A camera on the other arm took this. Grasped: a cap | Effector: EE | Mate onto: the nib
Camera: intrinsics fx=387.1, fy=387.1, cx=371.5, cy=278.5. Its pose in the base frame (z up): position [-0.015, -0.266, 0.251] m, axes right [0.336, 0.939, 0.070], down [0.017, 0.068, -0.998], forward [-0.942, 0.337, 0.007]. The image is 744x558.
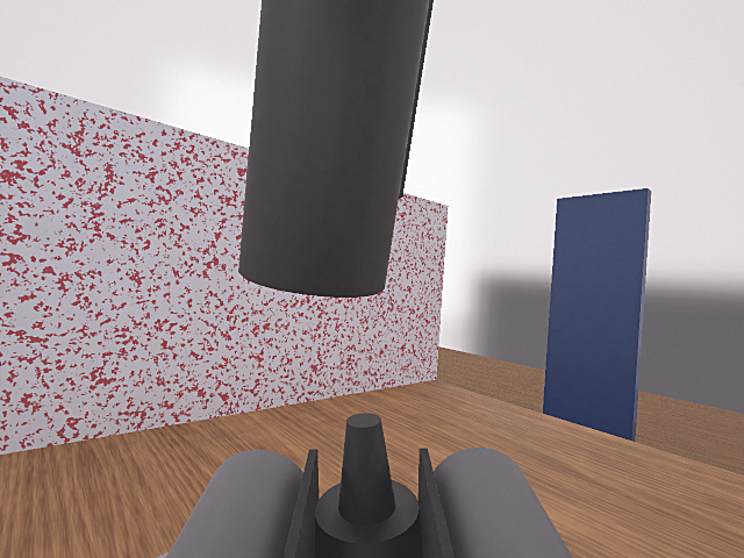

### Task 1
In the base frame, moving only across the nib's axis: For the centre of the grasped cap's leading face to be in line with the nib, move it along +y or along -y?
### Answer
+y

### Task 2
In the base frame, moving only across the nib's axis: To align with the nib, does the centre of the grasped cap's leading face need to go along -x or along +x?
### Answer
+x

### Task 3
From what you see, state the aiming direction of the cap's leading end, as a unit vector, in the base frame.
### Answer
[-0.20, -0.01, -0.98]

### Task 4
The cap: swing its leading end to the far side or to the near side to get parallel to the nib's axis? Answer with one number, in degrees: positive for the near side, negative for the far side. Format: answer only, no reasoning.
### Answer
+8

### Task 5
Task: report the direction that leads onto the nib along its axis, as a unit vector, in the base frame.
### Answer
[-0.02, 0.12, -0.99]

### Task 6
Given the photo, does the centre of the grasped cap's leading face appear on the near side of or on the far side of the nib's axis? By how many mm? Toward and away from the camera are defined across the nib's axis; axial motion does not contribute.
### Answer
1 mm to the far side

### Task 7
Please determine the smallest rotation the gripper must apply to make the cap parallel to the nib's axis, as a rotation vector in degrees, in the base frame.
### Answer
[7, -10, -1]

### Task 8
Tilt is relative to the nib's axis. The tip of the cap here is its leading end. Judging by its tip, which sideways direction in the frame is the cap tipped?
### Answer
Left

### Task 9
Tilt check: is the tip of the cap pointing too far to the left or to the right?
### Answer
left

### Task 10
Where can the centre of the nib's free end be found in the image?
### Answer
(363, 419)

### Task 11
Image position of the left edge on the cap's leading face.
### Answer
(240, 270)

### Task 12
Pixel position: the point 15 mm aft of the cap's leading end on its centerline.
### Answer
(329, 150)

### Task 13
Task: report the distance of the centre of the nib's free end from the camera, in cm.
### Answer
4.9 cm

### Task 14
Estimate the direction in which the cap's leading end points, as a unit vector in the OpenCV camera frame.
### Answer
[-0.14, 0.97, 0.17]

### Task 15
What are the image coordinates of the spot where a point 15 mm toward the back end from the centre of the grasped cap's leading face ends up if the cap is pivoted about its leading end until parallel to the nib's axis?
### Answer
(308, 152)

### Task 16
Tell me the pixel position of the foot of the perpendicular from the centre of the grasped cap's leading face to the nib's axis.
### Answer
(358, 278)

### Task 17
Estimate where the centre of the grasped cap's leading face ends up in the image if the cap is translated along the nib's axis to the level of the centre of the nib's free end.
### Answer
(319, 418)
